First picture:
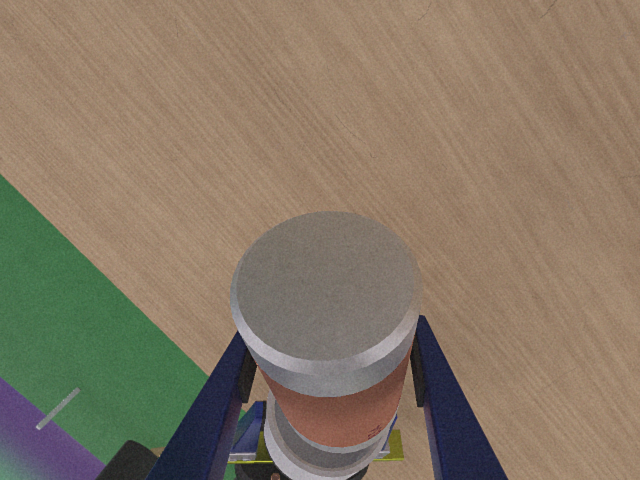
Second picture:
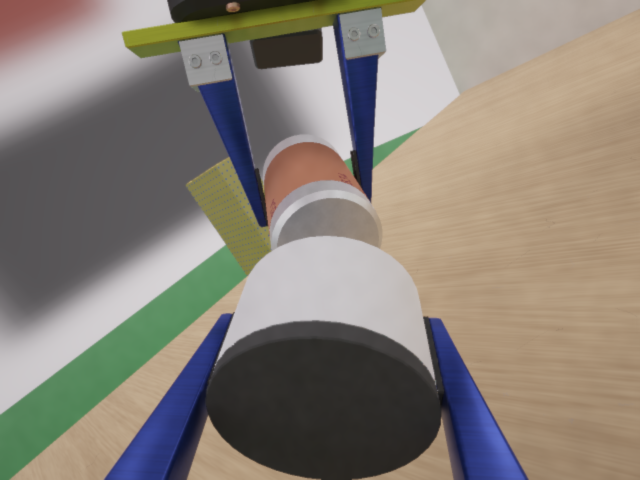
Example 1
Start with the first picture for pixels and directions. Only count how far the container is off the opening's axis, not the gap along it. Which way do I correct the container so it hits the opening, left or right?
right
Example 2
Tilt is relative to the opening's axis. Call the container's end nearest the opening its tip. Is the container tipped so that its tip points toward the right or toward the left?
Its tip points toward the right.
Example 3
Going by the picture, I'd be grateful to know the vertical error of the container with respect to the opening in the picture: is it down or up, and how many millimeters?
Down, 3.3 mm
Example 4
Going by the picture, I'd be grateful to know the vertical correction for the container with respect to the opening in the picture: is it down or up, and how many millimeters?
Up, 3.3 mm
